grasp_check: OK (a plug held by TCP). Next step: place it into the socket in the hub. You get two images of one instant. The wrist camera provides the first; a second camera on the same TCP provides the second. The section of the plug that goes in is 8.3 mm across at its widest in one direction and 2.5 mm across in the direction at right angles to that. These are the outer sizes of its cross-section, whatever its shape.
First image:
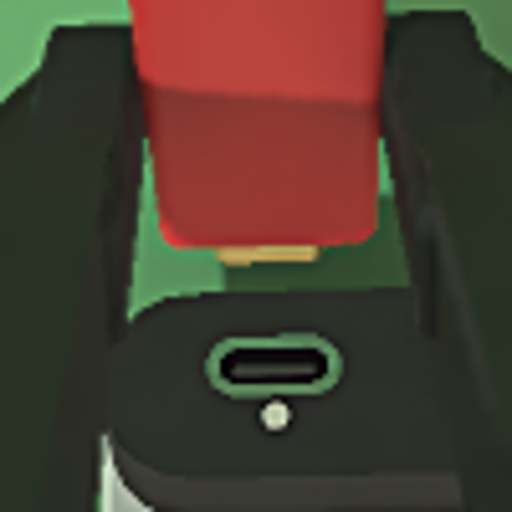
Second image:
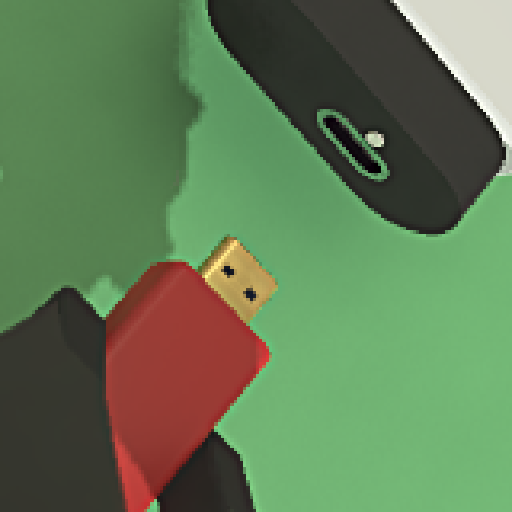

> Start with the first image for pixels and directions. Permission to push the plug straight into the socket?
Yes. It's lined up and straight, so slide it straight in.
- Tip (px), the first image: [268, 248]
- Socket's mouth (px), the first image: [273, 366]
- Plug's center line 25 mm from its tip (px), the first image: [259, 43]
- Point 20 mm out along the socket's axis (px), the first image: [268, 238]
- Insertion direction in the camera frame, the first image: [0.07, 0.68, 0.73]
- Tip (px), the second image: [252, 261]
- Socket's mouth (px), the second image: [352, 144]
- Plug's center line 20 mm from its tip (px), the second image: [136, 397]
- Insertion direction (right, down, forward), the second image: [0.65, -0.72, 0.24]
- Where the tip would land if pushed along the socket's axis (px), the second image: [351, 145]
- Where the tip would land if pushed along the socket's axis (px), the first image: [273, 364]
